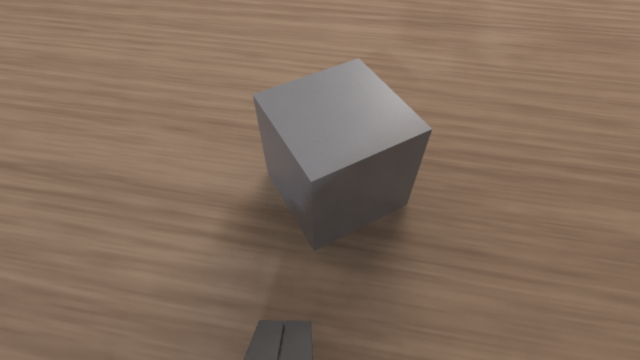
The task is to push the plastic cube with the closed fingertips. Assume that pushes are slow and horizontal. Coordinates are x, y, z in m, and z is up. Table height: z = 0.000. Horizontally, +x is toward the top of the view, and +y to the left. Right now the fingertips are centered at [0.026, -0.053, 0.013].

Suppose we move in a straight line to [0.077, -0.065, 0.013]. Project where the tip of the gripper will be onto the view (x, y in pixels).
[327, 197]

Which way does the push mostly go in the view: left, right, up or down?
up

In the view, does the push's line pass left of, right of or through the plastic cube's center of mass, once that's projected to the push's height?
Through it

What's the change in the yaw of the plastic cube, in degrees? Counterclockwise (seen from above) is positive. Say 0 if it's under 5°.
0
